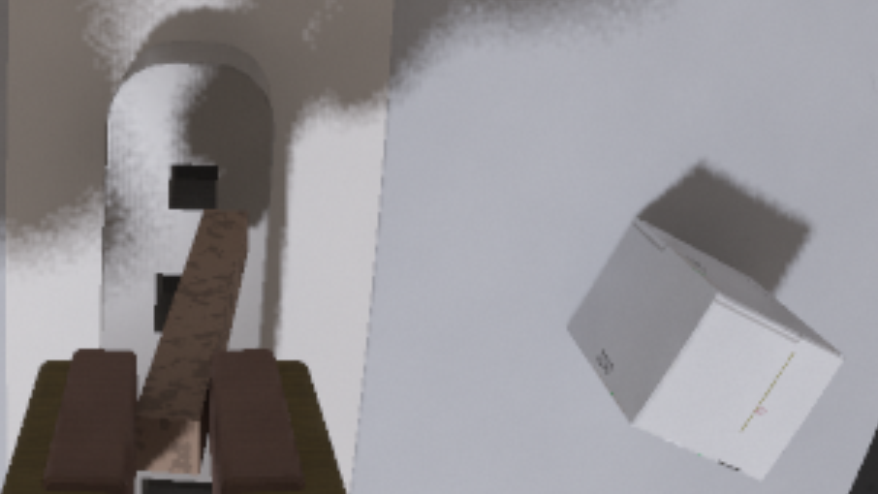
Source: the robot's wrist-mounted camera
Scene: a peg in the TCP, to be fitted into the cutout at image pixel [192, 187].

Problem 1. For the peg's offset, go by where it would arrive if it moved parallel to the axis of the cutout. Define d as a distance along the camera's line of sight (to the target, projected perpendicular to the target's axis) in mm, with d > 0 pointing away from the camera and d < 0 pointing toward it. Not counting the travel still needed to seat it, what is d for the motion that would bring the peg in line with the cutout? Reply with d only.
-5
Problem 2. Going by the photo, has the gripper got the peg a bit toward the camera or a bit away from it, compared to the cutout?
A bit away from the camera, 5 mm.
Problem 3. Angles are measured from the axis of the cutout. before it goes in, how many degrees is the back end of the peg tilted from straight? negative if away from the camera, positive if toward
-4°
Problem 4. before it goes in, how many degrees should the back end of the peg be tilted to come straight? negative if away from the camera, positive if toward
+4°
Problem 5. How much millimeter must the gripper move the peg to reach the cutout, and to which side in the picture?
7 mm to the left
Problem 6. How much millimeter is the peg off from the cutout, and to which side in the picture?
7 mm to the right
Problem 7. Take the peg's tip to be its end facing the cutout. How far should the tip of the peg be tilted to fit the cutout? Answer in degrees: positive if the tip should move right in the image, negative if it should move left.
-4°
